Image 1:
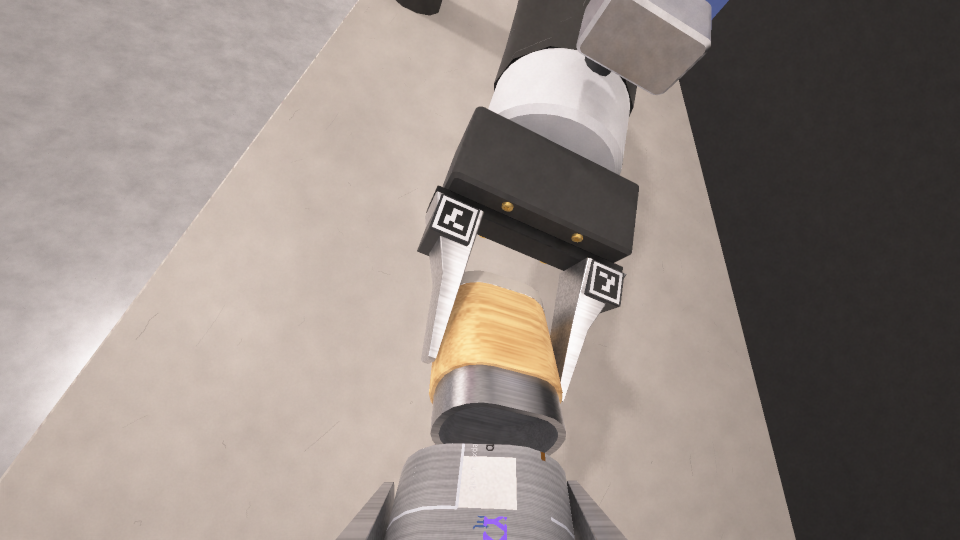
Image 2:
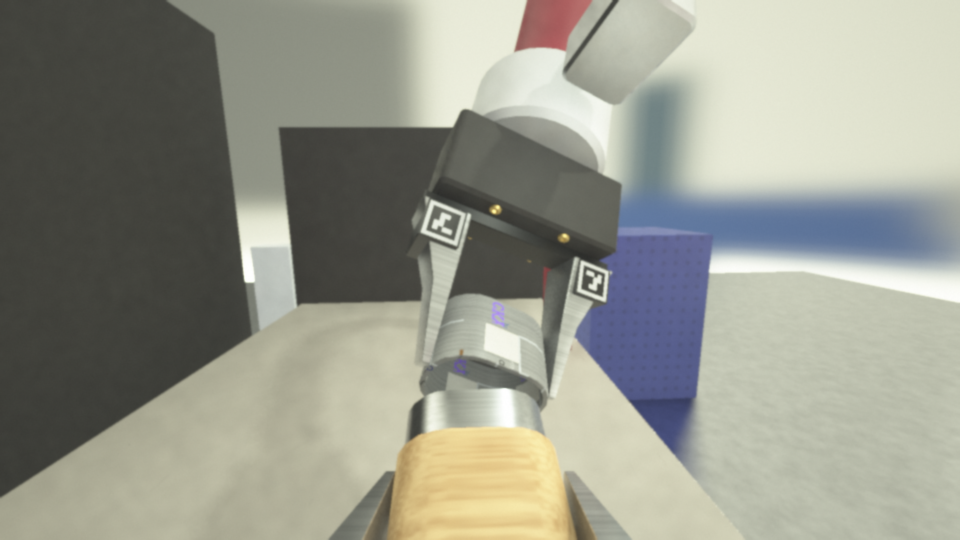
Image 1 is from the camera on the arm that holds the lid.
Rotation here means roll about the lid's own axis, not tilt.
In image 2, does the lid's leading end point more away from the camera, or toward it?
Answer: Toward
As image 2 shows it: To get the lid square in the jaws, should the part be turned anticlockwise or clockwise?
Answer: Anticlockwise
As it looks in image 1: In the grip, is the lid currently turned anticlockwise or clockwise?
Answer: Anticlockwise
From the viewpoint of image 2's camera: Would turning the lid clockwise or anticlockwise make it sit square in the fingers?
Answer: Anticlockwise
